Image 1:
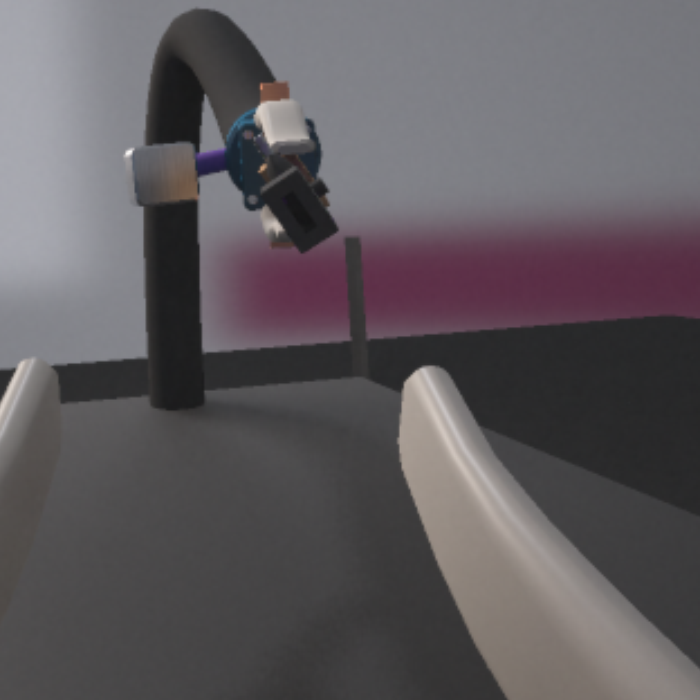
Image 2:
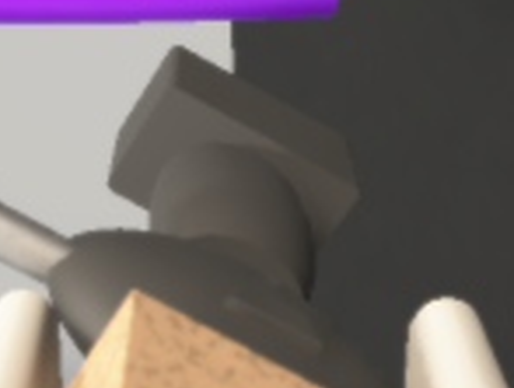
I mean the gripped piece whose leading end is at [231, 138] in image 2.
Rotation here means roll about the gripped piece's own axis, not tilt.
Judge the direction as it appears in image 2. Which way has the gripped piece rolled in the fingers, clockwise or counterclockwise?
clockwise
